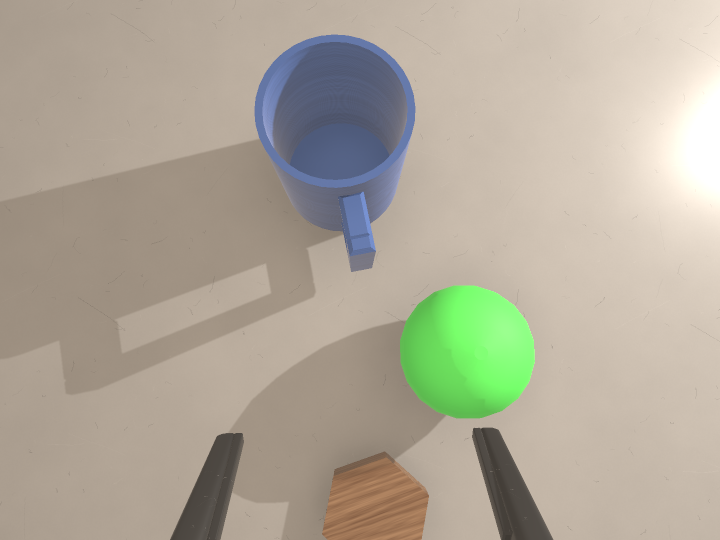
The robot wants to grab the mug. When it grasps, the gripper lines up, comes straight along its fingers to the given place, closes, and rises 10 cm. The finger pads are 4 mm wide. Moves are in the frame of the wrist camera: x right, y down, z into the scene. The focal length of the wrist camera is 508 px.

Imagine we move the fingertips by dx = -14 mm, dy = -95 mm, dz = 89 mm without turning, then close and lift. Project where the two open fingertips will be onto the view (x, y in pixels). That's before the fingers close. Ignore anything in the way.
(257, 176) and (401, 174)

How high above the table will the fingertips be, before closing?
67 mm

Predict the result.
It's held firmly, and lifts cleanly.

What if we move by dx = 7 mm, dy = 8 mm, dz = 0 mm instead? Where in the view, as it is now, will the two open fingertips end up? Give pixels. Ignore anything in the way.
(268, 462) and (496, 457)

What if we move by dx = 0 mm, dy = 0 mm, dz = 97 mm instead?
(288, 372) and (428, 369)
